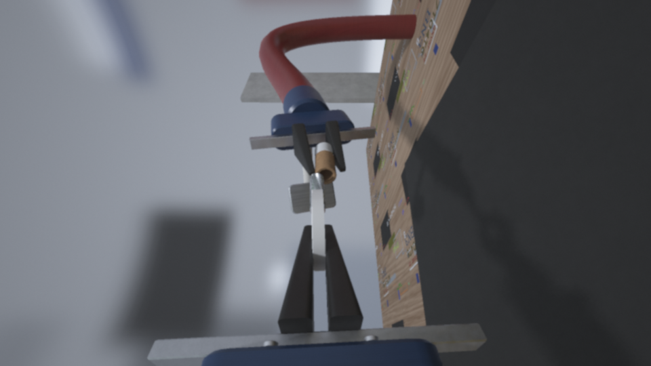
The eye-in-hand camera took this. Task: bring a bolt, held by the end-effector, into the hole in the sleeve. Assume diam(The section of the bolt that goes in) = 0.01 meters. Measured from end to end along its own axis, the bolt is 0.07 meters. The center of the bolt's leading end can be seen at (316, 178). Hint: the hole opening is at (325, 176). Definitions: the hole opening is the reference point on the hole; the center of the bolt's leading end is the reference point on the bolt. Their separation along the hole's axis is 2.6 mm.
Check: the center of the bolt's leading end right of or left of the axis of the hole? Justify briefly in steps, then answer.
Tip at (316, 178), hole at (325, 176)
Gap along the axis ≈ 2.6 mm
Pushed straight in, it lands at (316, 176)
Its miss has a component of 9.2 px left
Scale that way ≈ 1.36 px/mm
Offset = 9.2 / 1.36 = 6.8 mm
Answer: Left
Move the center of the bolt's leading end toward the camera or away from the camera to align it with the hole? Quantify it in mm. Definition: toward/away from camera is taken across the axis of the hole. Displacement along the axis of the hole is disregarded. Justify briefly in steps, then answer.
Tip at (316, 178), hole at (325, 176)
Gap along the axis ≈ 2.6 mm
Pushed straight in, it lands at (316, 176)
Its miss has a component of 0.5 px toward the camera
Scale that way ≈ 1.1 px/mm
Offset = 0.5 / 1.1 = 0.5 mm
Answer: 0.5 mm away
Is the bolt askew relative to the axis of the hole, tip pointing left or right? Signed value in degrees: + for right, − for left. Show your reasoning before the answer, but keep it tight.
Tip at (316, 178)
50 mm back along its center line: (318, 231)
If it were straight, that would be at (318, 231)
The difference has a component of 0.0 px left
At about 1.8 px/mm, that's 0.0 / 1.8 = 0.0 mm
Its rear end leans asin(0.0 / 50) = 0° that way
Answer: 0
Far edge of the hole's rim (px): (326, 182)
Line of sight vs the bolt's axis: 36 degrees
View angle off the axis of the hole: 36 degrees
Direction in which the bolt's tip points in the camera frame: [-0.05, -0.61, 0.79]
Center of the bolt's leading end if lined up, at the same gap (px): (326, 178)
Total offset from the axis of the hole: 6.8 mm
